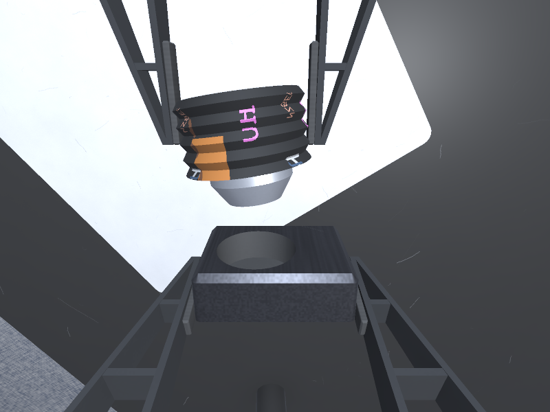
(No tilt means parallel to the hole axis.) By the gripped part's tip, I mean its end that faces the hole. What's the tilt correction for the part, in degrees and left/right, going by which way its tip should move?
7° left

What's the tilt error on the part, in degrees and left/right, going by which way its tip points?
7° right

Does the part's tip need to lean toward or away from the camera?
It needs to lean away from the camera.
